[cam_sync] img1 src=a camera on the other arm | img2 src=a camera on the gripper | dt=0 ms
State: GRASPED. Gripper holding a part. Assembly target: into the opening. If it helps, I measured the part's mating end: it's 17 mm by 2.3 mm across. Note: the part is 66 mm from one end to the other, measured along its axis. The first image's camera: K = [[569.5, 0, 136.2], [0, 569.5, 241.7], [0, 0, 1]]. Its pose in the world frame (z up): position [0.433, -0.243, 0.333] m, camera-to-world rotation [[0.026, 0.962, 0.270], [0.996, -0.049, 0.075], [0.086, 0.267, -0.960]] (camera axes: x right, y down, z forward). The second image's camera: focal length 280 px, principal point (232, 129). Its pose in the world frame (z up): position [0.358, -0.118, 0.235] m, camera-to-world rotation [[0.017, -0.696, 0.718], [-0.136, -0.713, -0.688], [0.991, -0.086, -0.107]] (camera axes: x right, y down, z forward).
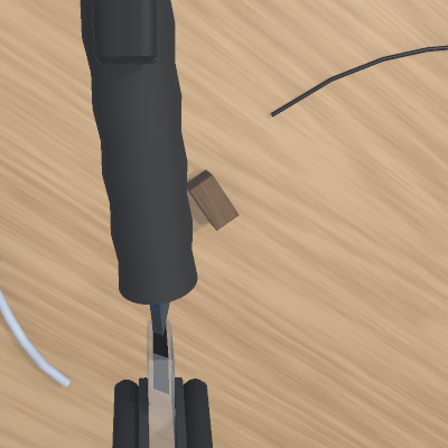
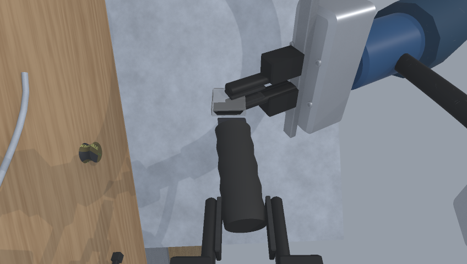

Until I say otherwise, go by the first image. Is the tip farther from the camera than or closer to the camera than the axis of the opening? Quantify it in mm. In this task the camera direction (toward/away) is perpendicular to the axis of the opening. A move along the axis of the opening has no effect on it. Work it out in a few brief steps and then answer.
The first image: tip at (162, 316), opening at (159, 338)
The second image: tip at (231, 119), opening at (228, 113)
Let g be the gap along the axis, d the offset away from the first image's camera, and s the offset to the right in the first image
s ≈ 0.6 mm
In the first image it looks 4.8 mm out along the axis: 0.9 g + 0.44 d = 4.8
In the second image it looks 1.8 mm across the axis (right is positive): -1.0 d - 0.04 s = 1.8
Solving: g = 6.2 mm, d = -1.8 mm
So: Closer, 1.8 mm
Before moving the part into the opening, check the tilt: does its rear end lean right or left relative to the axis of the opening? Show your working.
Tip at (162, 316)
50 mm back along its center line: (135, 84)
If it were straight, that would be at (159, 80)
The difference has a component of 23.7 px left
At about 5.22 px/mm, that's 23.7 / 5.22 = 4.5 mm
Its rear end leans asin(4.5 / 50) = 5° that way, so its tip points right
So: Left
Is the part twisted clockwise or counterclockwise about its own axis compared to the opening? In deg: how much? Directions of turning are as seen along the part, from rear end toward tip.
Clockwise, 8 degrees
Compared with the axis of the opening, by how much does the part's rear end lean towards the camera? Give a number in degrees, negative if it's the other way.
6
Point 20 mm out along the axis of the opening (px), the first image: (158, 254)
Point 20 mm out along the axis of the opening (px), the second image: (228, 136)
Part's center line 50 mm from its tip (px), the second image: (241, 194)
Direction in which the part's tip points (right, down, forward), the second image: [-0.10, -0.75, 0.65]
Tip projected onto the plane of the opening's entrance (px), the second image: (231, 112)
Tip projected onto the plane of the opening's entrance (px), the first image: (162, 341)
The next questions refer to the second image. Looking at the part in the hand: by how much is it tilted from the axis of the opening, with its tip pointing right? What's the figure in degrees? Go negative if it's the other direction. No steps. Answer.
-6
